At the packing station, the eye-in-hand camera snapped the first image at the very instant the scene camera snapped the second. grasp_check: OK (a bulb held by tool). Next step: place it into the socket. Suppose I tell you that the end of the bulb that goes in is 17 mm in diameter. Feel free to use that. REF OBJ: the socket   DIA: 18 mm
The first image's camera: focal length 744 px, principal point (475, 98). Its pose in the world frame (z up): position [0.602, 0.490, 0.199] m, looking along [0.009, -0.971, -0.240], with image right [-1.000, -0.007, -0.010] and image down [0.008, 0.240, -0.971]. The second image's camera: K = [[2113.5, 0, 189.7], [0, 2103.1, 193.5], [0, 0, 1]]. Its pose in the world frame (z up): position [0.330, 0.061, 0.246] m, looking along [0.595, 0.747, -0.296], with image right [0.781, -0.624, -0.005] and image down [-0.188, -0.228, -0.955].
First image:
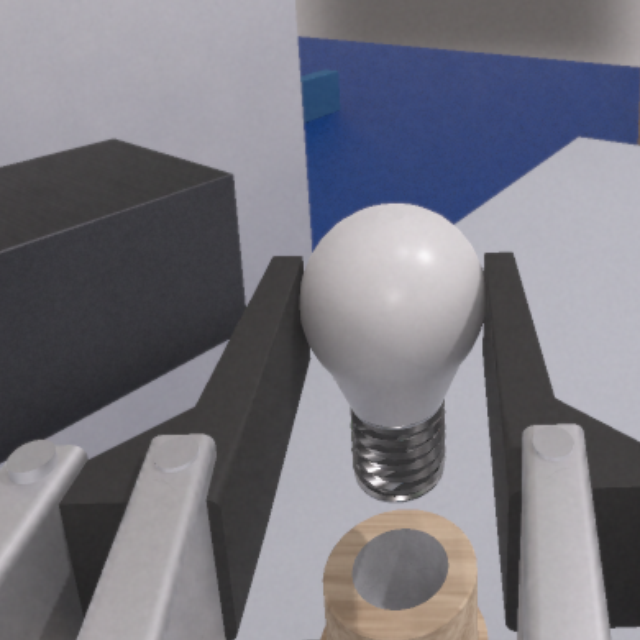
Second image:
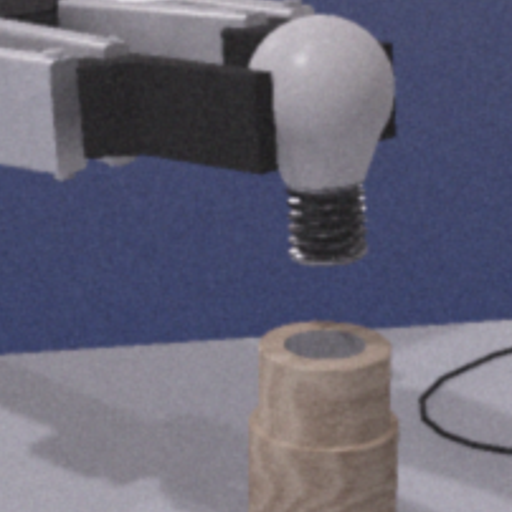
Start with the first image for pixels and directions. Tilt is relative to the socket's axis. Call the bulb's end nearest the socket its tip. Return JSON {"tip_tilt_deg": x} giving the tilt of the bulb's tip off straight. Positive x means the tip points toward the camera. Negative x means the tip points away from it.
{"tip_tilt_deg": -5}

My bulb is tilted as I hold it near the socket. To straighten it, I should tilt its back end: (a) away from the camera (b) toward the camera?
a

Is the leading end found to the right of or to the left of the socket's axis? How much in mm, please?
0.6 mm right

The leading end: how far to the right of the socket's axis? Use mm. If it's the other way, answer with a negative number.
0.6

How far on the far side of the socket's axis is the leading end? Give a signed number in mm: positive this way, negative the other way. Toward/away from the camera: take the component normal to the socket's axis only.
1.2

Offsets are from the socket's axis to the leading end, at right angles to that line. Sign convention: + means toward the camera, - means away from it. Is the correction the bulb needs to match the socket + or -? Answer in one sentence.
The correction is +.
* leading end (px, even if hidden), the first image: (399, 467)
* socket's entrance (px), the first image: (400, 566)
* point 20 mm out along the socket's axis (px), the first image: (396, 476)
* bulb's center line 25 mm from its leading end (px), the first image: (395, 352)
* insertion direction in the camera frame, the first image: [0.01, 0.97, 0.24]
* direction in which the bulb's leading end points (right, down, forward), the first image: [-0.01, 0.95, 0.32]
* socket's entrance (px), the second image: (324, 344)
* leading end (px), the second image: (329, 255)
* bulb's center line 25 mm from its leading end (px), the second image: (322, 141)
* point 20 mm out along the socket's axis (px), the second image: (326, 257)
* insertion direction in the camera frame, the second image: [0.00, 0.96, 0.30]
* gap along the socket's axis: 20.7 mm
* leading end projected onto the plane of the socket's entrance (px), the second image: (327, 346)
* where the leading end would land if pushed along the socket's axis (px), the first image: (403, 561)

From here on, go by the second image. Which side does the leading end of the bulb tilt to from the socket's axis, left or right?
right

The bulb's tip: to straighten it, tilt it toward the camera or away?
Away, by 3°.

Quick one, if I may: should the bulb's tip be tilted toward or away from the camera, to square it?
Away

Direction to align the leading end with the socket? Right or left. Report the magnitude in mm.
0.6 mm left
